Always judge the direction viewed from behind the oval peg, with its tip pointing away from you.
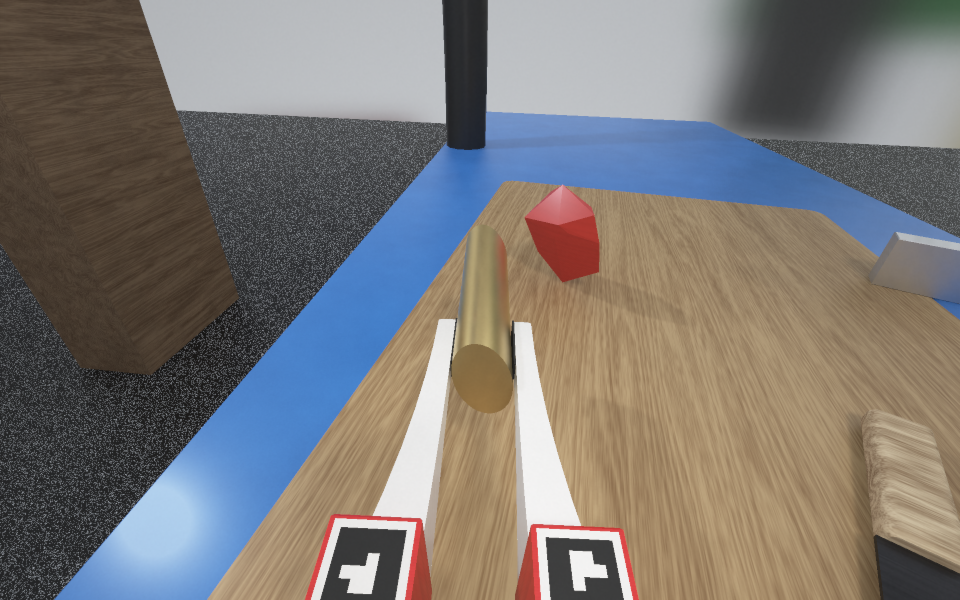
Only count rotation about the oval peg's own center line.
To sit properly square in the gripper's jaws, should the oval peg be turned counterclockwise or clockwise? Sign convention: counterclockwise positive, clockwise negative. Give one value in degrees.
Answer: -14
